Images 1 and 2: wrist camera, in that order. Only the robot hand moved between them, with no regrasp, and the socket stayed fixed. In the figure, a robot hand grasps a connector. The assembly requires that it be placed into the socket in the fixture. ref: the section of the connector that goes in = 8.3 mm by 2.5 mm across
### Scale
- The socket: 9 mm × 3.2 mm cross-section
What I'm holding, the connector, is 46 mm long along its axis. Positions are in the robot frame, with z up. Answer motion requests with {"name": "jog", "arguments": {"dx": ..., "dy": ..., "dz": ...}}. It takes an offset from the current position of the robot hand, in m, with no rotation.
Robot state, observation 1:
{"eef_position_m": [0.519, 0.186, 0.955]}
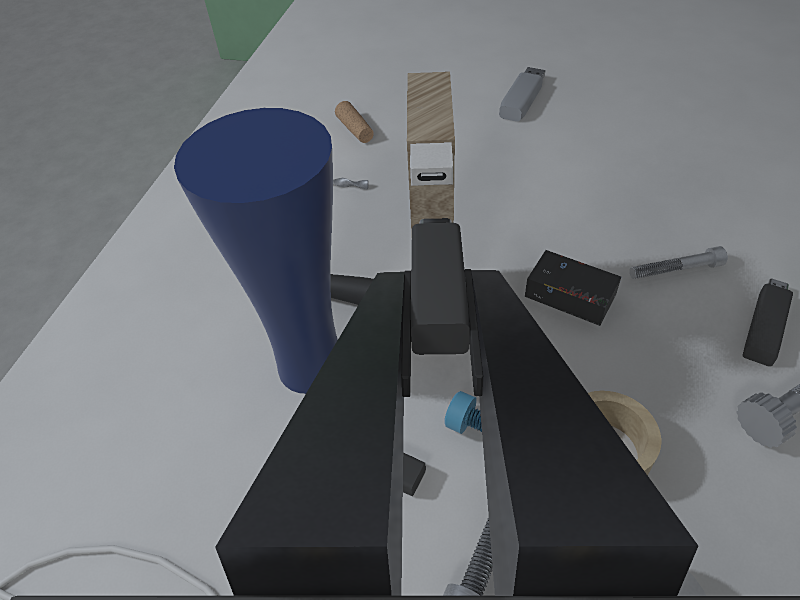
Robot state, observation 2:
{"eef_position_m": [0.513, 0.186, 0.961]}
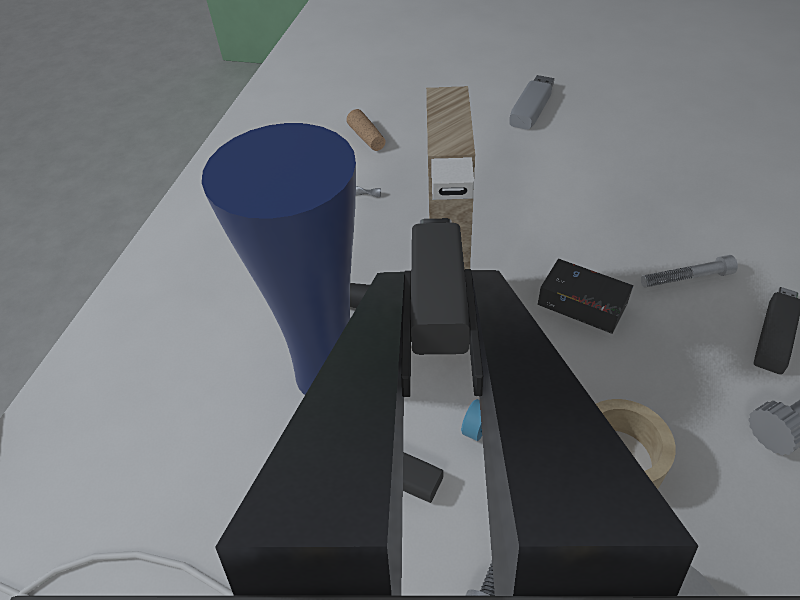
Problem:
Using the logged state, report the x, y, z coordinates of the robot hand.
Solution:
[0.513, 0.186, 0.961]
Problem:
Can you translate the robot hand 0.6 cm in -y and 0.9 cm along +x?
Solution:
{"name": "jog", "arguments": {"dx": 0.009, "dy": -0.006, "dz": 0.000}}
